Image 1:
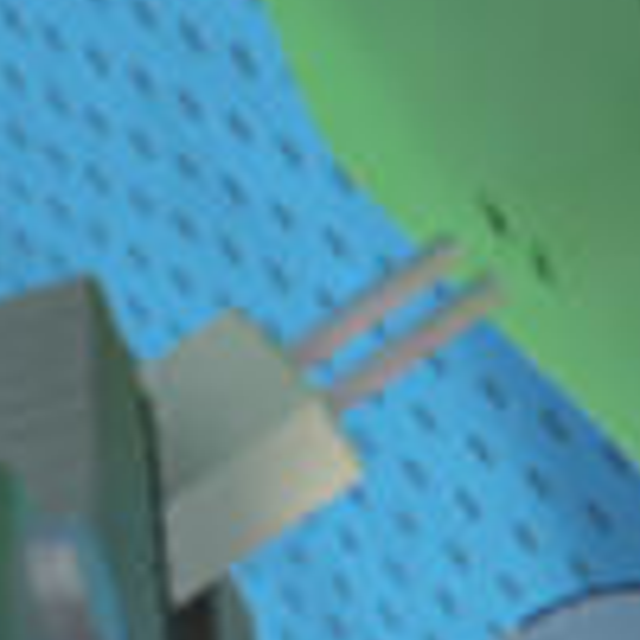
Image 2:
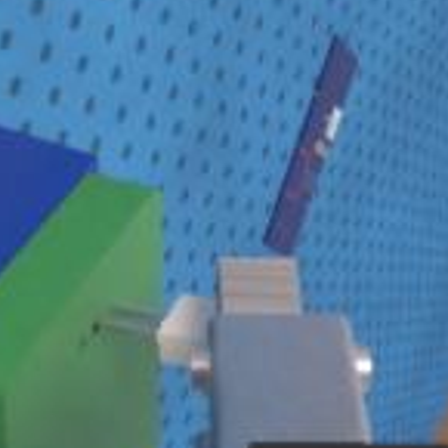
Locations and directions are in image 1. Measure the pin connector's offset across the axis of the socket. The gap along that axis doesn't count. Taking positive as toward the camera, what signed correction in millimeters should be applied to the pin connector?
+3 mm
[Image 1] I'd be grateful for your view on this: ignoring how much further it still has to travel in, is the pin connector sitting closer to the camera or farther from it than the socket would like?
farther
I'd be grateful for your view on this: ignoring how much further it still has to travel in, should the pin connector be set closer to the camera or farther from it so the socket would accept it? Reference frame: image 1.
closer
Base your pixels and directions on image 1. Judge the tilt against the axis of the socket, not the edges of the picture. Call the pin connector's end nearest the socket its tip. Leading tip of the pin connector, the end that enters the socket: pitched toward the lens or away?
Toward the lens
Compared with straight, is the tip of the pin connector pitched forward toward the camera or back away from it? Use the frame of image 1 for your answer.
The tip is pitched forward toward the camera.
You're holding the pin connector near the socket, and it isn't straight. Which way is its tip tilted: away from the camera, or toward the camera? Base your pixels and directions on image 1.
toward
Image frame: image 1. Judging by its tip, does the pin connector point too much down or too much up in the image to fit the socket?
up
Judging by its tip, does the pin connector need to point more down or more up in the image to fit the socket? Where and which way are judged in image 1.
down
